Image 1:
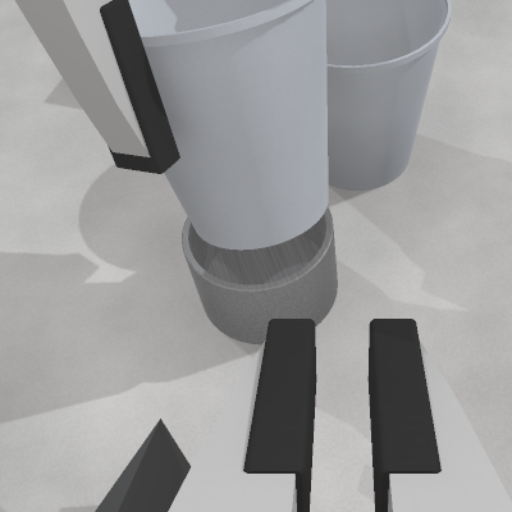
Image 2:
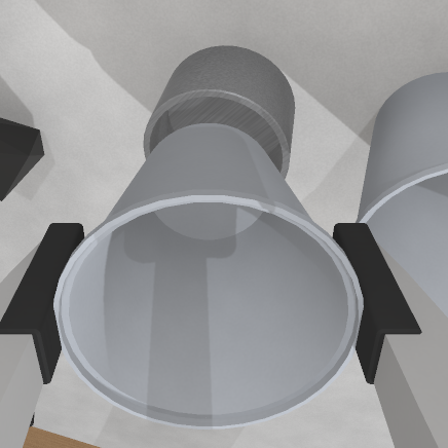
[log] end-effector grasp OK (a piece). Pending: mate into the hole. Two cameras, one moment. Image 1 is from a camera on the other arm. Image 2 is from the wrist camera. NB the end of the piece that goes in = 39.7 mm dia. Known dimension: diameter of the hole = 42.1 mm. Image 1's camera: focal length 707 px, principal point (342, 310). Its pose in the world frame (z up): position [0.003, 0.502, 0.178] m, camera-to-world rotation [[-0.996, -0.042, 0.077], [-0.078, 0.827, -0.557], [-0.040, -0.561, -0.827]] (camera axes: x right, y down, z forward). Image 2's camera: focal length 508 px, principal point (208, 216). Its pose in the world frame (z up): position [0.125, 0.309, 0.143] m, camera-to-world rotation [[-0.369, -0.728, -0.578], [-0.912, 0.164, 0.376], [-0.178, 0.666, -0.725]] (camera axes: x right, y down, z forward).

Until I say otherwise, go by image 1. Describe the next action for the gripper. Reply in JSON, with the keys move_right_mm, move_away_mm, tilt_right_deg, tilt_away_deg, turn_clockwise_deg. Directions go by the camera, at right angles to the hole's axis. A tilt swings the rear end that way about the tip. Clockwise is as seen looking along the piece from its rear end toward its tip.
{"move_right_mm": -2.3, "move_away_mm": 1.9, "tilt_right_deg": 3, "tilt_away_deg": -15, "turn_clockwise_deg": 0}
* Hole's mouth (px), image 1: (257, 228)
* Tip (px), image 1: (261, 208)
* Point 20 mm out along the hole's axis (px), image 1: (247, 182)
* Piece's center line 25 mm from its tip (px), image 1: (240, 130)
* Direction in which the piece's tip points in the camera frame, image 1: [0.14, 0.74, 0.65]
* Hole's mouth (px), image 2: (214, 157)
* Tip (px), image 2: (208, 185)
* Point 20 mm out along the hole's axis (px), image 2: (202, 198)
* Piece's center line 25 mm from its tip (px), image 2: (208, 230)
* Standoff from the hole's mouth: 1.06 cm
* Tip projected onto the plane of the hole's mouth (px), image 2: (214, 164)
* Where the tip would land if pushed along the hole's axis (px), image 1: (265, 232)

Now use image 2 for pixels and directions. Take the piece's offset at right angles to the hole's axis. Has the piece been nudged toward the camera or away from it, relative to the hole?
Away from it

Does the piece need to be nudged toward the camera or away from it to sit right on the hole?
Toward it
